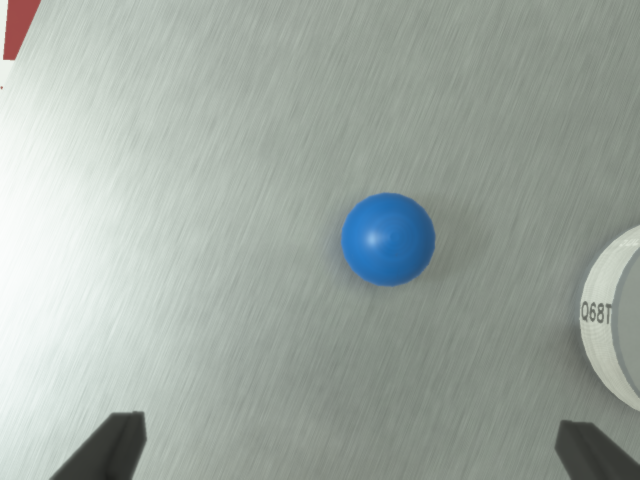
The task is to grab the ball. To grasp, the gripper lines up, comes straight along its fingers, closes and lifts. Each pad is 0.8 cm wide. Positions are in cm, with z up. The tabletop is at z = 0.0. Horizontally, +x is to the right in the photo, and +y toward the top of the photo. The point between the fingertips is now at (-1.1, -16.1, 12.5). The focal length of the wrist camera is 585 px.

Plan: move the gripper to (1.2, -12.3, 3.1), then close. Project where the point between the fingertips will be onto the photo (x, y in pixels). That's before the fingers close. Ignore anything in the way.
(393, 257)

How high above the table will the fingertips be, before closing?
3.1 cm

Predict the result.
It slips out of the fingers as they lift.

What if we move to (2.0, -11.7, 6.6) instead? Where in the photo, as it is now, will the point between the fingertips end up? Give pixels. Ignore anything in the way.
(435, 236)
